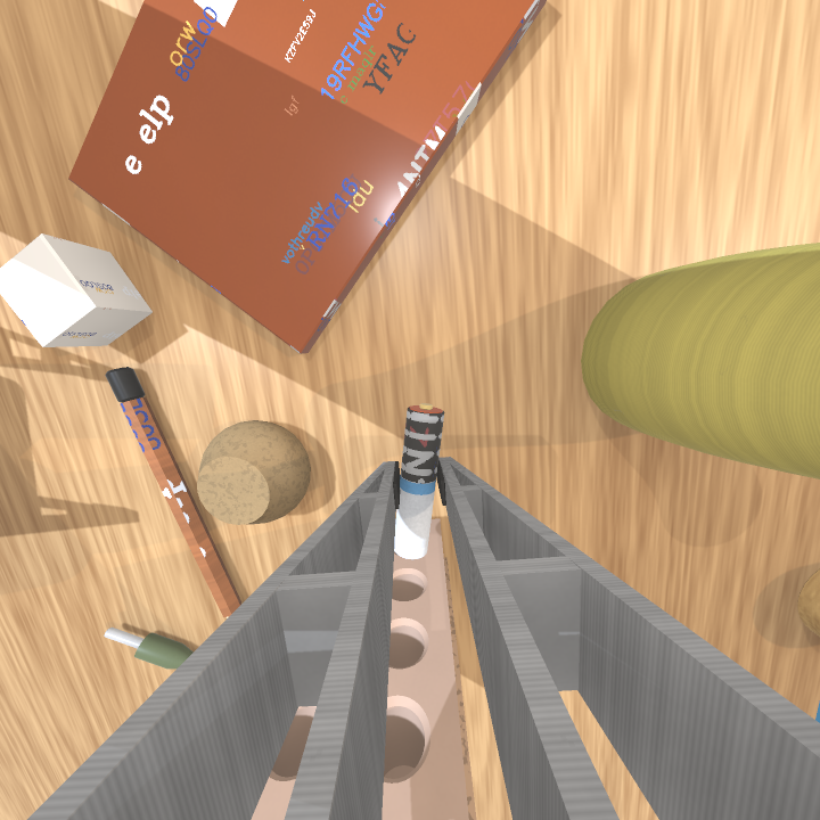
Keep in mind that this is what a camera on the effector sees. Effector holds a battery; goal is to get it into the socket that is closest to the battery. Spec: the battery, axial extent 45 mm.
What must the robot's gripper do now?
Tilt the battery's tail end 10.0° left, pivoting on its tip. Move the battery 2.3 mm left and 4.4 mm towards the camera. Then push it straight in.
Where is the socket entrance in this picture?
x=405, y=583
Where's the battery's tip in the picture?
x=410, y=549
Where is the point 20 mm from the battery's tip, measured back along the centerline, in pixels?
x=417, y=488
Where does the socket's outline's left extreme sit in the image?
x=387, y=585
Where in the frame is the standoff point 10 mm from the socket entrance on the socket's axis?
x=402, y=554
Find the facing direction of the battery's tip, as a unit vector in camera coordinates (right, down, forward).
[-0.10, 0.98, 0.19]
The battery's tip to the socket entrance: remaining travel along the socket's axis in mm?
8.2 mm
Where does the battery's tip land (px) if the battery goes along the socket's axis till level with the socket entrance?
x=412, y=572
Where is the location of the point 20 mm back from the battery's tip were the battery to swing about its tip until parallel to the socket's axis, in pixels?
x=405, y=489
